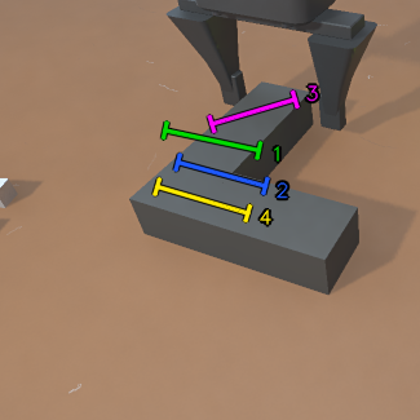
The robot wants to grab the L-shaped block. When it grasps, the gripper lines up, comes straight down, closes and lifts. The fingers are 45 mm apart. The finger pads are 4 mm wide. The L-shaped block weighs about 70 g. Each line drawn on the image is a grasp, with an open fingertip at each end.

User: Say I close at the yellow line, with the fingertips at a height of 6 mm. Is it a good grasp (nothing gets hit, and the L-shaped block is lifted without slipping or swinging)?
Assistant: No.
